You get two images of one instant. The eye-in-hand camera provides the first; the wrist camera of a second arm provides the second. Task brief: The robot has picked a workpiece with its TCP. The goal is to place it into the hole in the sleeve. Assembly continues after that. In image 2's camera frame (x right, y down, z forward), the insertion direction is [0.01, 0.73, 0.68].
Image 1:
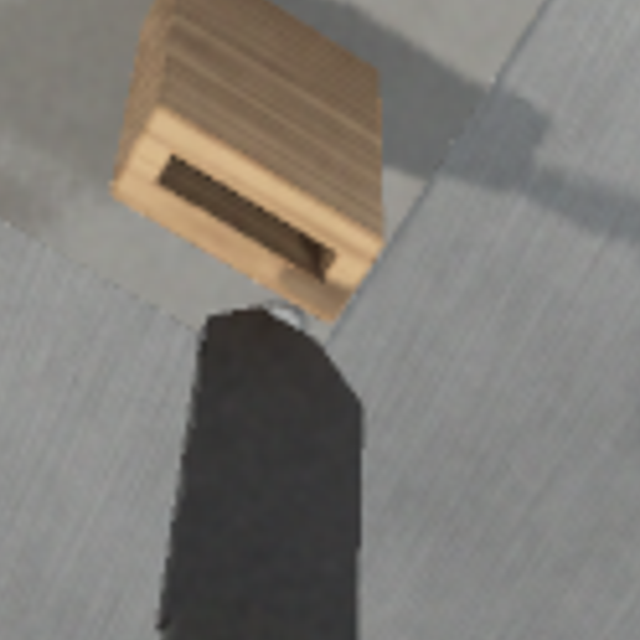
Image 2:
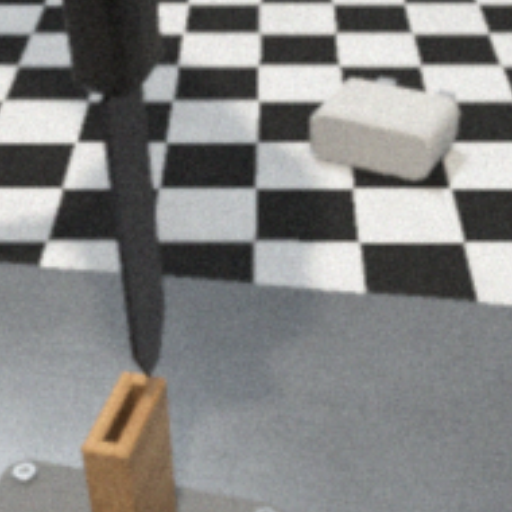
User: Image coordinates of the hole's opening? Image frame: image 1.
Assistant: [247, 219]
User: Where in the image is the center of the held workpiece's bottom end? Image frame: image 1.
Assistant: [286, 326]
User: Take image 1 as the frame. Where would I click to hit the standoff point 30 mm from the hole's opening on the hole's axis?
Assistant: [234, 384]
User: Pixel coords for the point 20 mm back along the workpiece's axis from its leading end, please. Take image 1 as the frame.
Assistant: [277, 435]
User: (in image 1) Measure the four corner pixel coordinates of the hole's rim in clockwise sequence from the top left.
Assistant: [172, 155], [338, 254], [320, 282], [155, 184]
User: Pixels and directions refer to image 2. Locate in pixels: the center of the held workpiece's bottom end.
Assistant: [153, 367]
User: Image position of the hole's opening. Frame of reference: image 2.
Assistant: [124, 411]
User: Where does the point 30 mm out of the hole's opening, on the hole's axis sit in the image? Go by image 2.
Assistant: [107, 273]
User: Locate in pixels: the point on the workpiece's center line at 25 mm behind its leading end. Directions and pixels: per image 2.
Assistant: [139, 251]
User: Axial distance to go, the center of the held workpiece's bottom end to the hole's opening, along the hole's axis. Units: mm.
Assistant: 6.2 mm
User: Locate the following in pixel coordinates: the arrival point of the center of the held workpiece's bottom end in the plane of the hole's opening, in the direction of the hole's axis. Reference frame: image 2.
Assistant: [155, 393]
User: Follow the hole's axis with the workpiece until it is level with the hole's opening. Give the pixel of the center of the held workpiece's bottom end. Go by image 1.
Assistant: [288, 294]
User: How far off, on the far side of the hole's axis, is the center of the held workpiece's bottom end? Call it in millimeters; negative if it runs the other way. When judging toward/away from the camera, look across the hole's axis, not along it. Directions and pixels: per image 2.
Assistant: 4.2
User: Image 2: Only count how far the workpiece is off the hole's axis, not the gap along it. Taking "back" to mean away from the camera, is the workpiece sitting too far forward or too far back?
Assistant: too far back
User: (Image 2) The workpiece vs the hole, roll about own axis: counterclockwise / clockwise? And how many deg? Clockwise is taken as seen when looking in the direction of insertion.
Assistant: 0°
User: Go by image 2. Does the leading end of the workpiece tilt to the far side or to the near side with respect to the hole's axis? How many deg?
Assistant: far side, 1°
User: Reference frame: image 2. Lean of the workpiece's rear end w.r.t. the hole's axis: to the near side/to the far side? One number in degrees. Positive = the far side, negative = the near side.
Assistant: -1
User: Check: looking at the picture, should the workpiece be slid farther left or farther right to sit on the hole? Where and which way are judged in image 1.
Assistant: Farther left
